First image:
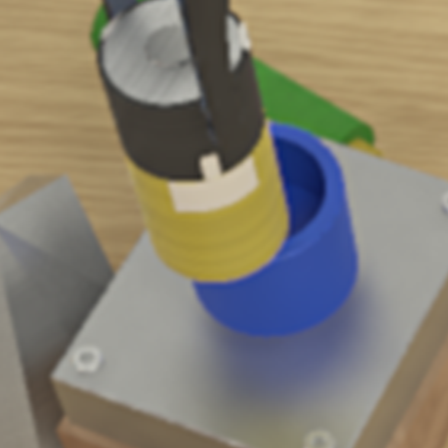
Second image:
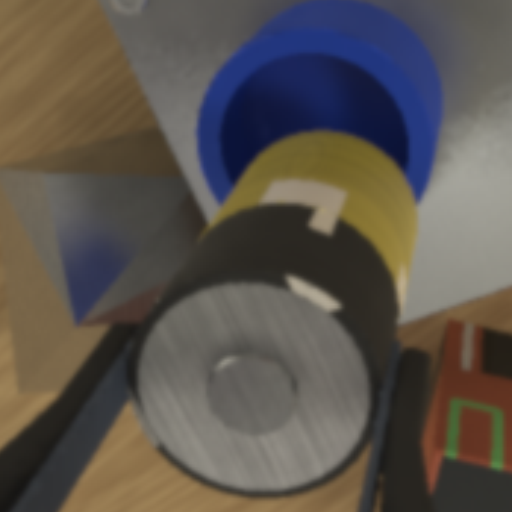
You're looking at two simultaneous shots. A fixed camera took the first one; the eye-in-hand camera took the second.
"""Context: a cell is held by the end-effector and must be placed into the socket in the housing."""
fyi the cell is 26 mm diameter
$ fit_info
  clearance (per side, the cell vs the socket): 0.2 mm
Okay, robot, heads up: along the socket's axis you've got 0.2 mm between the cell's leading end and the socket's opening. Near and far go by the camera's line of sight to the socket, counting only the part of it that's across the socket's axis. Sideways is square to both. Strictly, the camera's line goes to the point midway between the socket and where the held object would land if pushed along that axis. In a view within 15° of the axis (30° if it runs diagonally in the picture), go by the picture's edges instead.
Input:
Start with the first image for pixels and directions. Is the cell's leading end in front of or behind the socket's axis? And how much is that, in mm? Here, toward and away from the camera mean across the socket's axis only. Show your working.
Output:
The first image: tip at [219, 226], socket at [257, 190]
The second image: tip at [326, 219], socket at [314, 147]
Let g be the gap along the axis, d the offset away from the first image's camera, and s the offset to the right in the first image
s ≈ -8.5 mm
In the first image it looks -5.0 mm out along the axis: 0.62 g + 0.78 d + 0.01 s = -5.0
In the second image it looks 6.3 mm across the axis (right is positive): -1.0 d = 6.3
Solving: g = 0.0 mm, d = -6.3 mm
So: in front, 6.3 mm
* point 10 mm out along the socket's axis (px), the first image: [249, 157]
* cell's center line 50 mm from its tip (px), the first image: [172, 49]
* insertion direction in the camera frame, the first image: [0.03, 0.49, 0.87]
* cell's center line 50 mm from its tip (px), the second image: [253, 390]
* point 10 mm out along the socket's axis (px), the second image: [302, 169]
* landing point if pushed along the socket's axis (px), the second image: [326, 218]
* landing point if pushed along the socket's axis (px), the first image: [219, 227]
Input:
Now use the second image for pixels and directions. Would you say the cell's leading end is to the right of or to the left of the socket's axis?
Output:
right
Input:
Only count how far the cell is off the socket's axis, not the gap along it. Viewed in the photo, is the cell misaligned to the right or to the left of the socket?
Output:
Right
